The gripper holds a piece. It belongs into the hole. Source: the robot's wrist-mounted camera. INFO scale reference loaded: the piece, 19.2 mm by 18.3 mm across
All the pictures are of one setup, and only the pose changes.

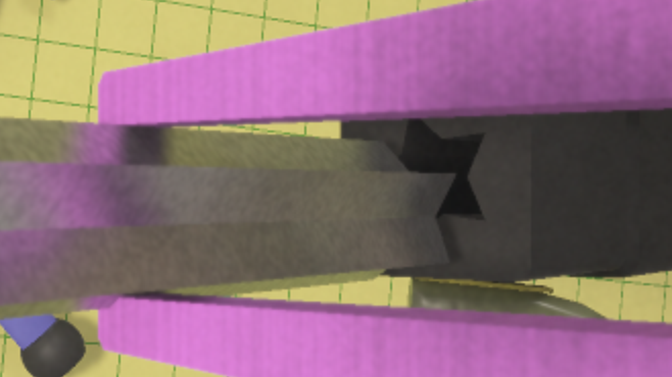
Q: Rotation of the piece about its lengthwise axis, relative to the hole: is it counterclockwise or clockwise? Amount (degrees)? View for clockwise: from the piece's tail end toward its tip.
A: 5 degrees clockwise
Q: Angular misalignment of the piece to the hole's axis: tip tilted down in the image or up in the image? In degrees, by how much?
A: 0 degrees
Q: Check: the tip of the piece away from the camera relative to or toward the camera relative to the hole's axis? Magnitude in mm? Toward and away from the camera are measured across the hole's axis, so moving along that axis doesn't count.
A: 0.3 mm away
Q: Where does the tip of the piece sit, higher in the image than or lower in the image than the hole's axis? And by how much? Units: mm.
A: 5.0 mm lower
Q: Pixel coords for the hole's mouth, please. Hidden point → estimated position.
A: (430, 177)
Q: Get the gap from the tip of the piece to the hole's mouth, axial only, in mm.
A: 8.7

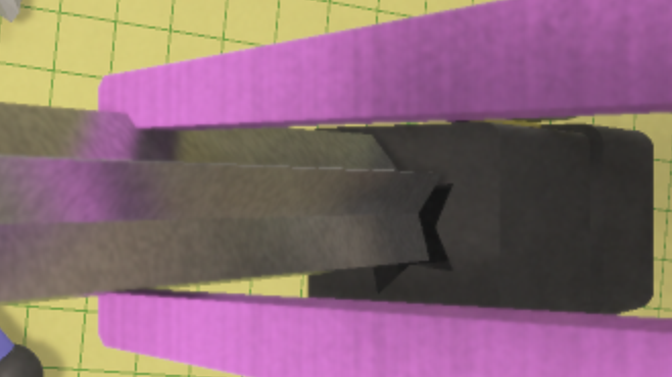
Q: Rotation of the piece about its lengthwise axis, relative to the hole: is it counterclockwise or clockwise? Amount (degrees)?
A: 9 degrees clockwise
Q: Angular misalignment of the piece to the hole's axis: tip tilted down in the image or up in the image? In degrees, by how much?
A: 0 degrees
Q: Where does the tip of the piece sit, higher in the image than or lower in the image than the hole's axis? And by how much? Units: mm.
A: 2.8 mm higher
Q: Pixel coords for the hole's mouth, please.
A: (398, 226)
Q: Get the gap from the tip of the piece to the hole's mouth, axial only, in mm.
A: 5.1

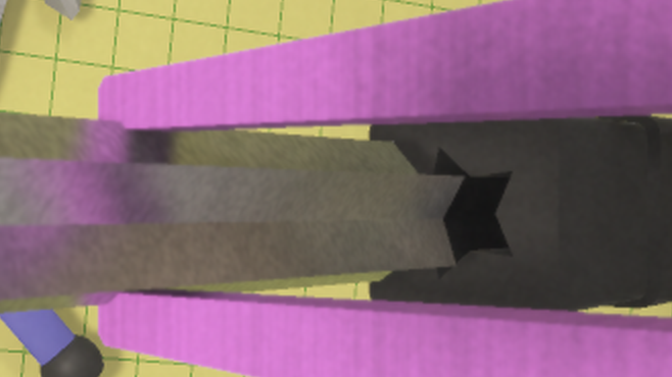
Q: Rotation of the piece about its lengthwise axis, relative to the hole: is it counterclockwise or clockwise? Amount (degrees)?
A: 6 degrees clockwise
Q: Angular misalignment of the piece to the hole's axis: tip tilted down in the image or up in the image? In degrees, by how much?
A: 1 degree down
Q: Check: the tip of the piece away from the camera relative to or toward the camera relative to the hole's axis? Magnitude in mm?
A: 0.0 mm
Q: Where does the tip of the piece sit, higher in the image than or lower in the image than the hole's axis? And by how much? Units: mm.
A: 0.1 mm higher
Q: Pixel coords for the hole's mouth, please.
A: (458, 213)
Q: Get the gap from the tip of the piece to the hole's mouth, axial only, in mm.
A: 15.8

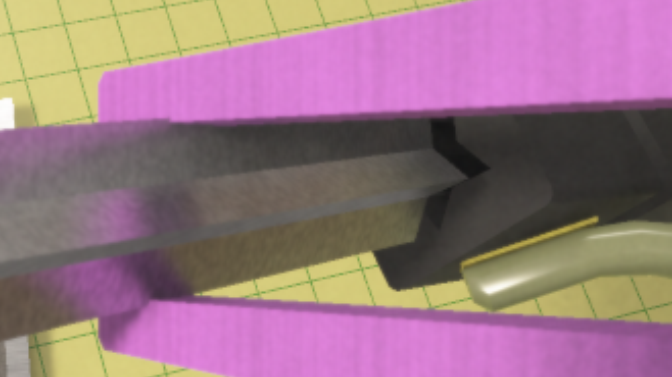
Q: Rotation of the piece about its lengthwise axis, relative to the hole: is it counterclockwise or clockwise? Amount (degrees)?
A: 2 degrees clockwise
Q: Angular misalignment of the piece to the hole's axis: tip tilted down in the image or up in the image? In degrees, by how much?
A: 3 degrees up
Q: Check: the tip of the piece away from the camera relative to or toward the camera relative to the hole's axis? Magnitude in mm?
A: 2.3 mm toward
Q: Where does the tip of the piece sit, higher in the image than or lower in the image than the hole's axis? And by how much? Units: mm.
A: 0.8 mm lower
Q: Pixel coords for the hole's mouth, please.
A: (426, 160)
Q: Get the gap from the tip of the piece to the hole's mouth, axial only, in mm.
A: 10.3

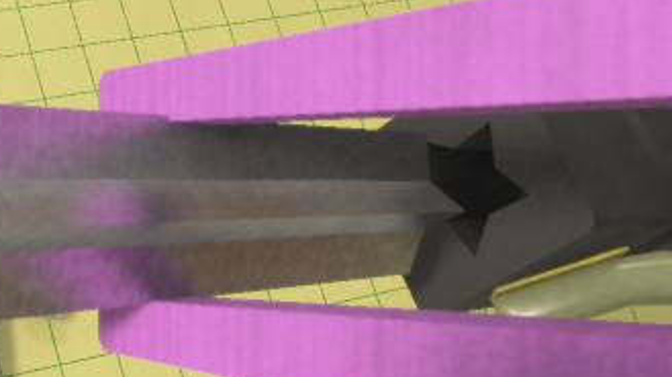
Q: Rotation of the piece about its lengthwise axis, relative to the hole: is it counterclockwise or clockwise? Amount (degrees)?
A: 1 degree clockwise
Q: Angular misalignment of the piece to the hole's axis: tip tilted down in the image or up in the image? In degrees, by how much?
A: 0 degrees
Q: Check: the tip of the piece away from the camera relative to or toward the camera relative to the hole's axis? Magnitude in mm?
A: 3.1 mm away
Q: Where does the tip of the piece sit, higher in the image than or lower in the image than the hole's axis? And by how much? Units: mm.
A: 1.9 mm lower
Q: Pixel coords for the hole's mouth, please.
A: (462, 186)
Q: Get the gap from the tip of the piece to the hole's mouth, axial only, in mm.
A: 13.4

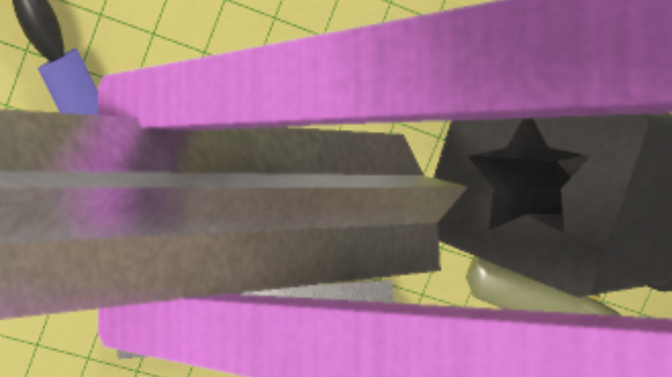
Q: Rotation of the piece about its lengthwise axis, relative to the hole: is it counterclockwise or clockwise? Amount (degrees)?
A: 0 degrees
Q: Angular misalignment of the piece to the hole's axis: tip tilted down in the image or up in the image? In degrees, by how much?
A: 0 degrees
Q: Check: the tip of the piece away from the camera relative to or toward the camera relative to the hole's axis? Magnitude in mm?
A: 4.7 mm away
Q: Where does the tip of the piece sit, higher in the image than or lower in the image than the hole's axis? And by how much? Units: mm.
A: 4.6 mm lower
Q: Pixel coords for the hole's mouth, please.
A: (526, 177)
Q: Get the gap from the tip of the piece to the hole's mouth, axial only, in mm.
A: 29.9

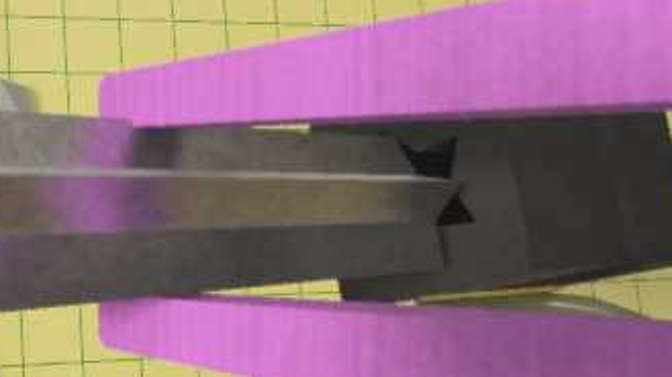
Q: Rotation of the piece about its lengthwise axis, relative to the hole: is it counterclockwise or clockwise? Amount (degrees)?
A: 26 degrees clockwise
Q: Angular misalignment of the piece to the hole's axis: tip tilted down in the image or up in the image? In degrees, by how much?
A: 0 degrees
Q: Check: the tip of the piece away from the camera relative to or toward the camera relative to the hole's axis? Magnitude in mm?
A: 0.5 mm toward
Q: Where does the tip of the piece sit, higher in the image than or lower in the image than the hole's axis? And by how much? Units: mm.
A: 2.6 mm lower
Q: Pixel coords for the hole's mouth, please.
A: (413, 192)
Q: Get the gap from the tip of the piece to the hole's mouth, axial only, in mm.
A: 5.0
